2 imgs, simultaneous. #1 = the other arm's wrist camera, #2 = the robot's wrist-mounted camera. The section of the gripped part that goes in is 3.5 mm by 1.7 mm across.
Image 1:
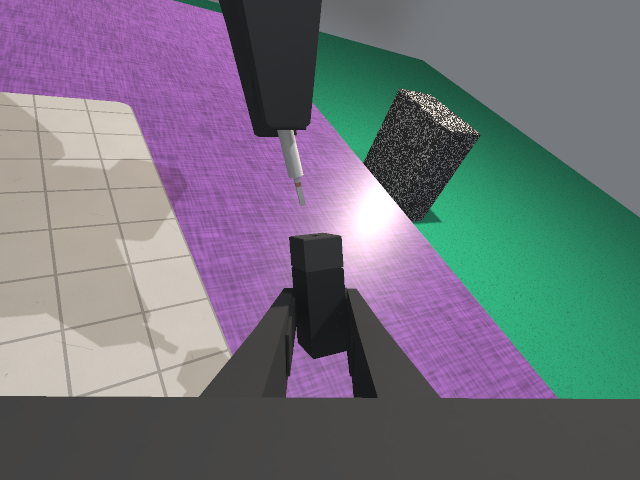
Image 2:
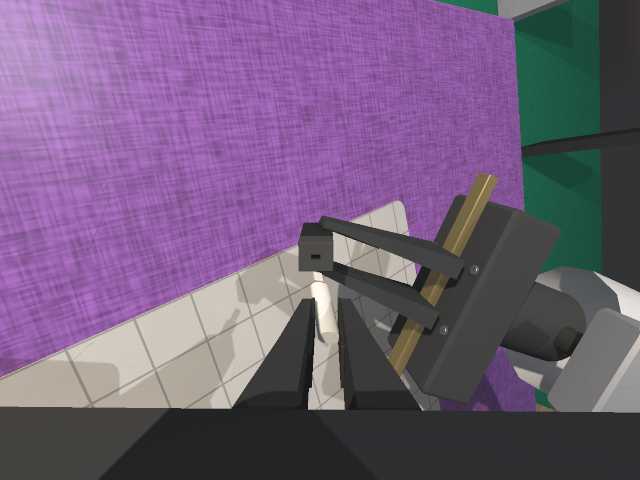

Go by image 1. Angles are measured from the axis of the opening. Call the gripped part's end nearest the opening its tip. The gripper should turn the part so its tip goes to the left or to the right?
So the tip goes to the left.

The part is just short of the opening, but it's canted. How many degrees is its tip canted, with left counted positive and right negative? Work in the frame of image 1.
-9°

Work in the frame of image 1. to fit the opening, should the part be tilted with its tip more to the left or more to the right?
left

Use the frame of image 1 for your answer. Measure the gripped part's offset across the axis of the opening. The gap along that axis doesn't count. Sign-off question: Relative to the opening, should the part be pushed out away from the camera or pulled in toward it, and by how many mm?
Out away from the camera, 2 mm

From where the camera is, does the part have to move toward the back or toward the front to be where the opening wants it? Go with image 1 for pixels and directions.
back

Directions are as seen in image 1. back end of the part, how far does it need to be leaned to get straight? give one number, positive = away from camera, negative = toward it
+11°

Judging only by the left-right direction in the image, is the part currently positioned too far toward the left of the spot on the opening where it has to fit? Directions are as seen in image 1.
Yes

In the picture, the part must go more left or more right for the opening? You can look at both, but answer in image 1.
More right

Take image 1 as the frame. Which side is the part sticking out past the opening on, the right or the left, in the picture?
left
